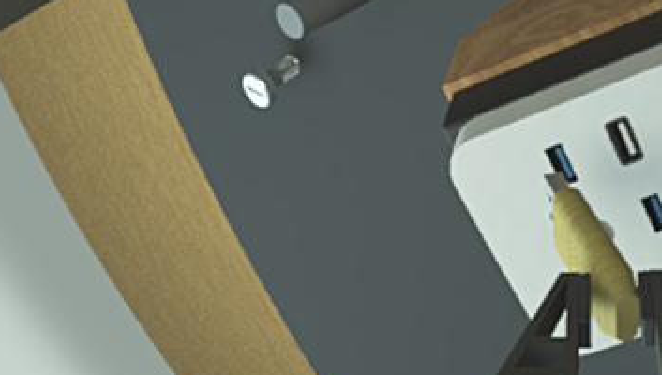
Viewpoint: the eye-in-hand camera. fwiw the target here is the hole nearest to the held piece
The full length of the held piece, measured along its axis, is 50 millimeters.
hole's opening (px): (561, 165)
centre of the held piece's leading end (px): (552, 194)
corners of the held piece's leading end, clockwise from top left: (542, 174), (560, 171), (562, 212), (545, 216)
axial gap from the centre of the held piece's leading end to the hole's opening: 24 mm
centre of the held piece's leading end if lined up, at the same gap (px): (561, 210)
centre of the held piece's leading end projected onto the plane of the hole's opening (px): (553, 150)
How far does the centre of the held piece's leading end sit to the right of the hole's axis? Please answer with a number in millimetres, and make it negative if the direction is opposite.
-2
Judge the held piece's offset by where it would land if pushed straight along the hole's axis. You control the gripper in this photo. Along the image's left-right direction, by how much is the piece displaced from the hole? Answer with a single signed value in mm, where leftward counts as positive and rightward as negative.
+2 mm
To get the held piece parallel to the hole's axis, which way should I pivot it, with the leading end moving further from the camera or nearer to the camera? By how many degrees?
1° further
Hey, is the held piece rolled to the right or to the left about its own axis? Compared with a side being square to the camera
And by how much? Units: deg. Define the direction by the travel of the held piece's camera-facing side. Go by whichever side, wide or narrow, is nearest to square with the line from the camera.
23° right
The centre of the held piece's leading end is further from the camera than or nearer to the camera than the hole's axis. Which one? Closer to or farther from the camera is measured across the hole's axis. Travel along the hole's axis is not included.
nearer
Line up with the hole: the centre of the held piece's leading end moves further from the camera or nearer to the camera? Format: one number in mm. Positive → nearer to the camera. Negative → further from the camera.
-5
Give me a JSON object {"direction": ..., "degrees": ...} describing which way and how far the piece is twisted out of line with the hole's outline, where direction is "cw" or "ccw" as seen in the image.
{"direction": "cw", "degrees": 21}
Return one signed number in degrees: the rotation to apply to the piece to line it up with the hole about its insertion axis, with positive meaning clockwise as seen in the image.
-21
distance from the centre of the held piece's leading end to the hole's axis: 5 mm
